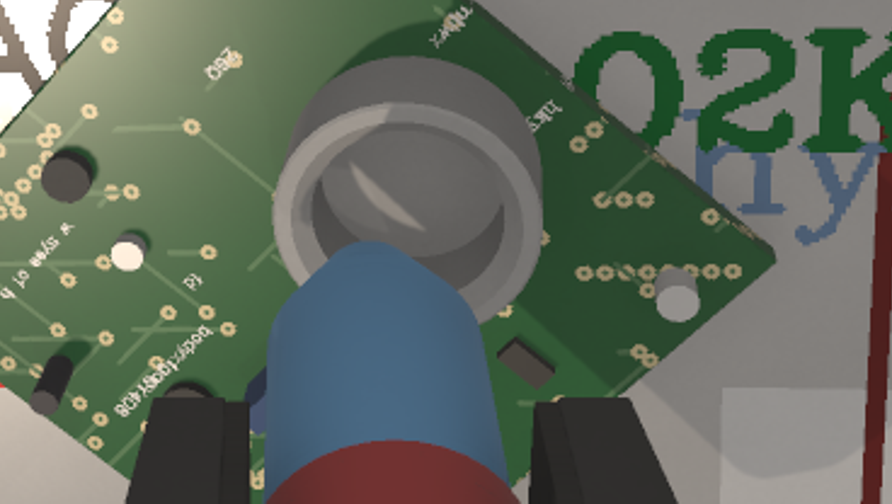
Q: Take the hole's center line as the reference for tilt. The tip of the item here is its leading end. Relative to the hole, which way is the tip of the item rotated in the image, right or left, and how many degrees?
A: Left, 7.6 degrees
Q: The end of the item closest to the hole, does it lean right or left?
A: It leans left.
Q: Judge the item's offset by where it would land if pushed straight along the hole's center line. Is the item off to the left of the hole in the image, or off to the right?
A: It's off to the left.
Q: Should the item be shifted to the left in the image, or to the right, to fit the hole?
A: It should be shifted to the right.
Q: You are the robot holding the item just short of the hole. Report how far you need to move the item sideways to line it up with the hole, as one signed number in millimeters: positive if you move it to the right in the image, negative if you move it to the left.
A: +3.0 mm
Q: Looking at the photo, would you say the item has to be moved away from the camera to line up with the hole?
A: No
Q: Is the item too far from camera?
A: Yes
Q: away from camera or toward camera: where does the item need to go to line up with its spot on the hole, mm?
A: toward camera, 0.8 mm
